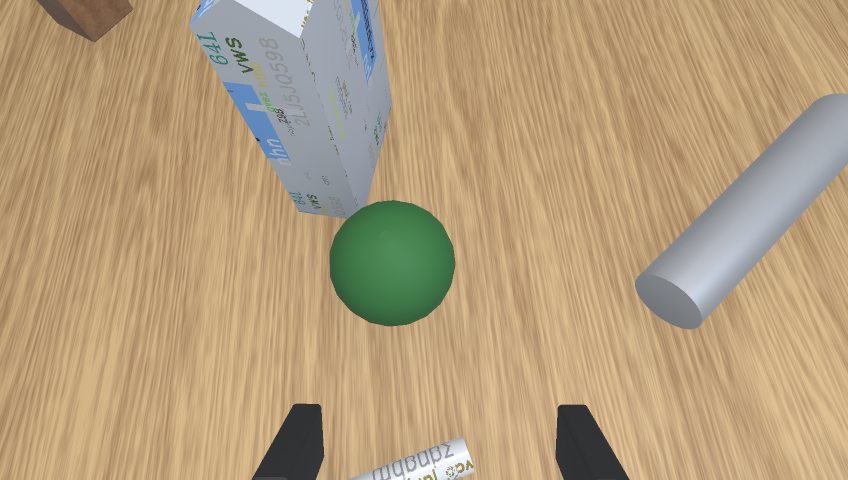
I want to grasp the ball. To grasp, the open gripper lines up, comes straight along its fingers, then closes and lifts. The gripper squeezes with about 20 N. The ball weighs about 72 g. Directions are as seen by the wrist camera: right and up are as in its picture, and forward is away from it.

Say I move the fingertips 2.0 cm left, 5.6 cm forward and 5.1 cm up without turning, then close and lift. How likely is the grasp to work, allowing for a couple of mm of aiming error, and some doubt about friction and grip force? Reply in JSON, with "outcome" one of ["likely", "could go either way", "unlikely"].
{"outcome": "likely"}

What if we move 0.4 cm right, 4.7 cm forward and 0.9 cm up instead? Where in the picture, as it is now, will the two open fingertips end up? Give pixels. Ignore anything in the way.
[353, 370] and [535, 370]

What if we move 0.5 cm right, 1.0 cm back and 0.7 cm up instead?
[332, 422] and [580, 423]

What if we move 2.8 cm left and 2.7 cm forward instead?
[270, 405] and [470, 405]

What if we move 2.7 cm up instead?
[323, 355] and [556, 355]

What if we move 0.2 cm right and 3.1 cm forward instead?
[343, 401] and [539, 402]

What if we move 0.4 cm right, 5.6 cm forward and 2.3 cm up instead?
[355, 336] and [530, 336]
